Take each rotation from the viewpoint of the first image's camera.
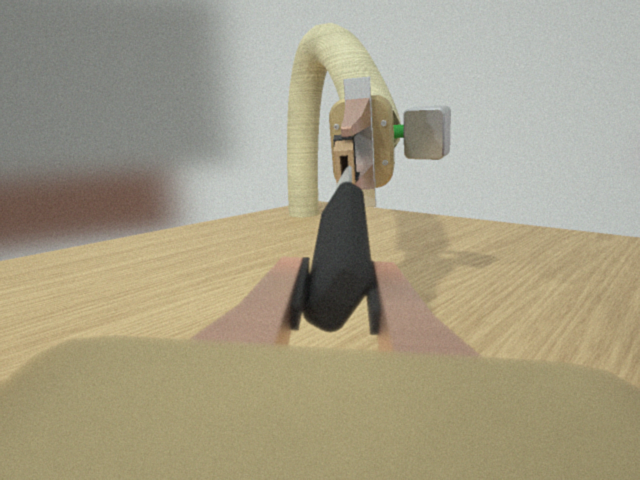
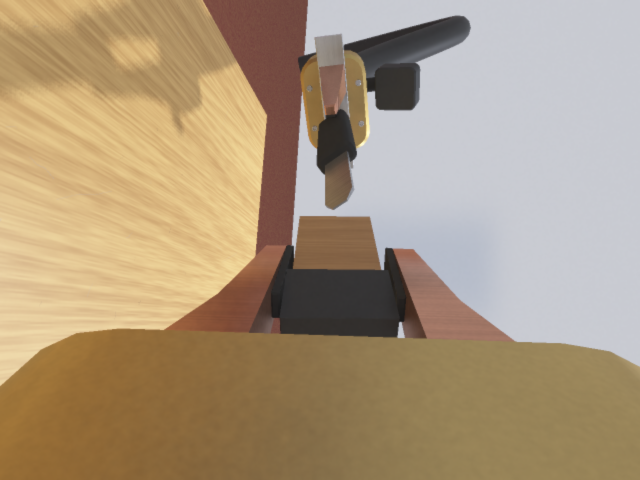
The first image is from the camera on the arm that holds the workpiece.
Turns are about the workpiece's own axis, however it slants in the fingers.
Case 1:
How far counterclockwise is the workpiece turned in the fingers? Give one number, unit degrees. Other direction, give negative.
-29.0
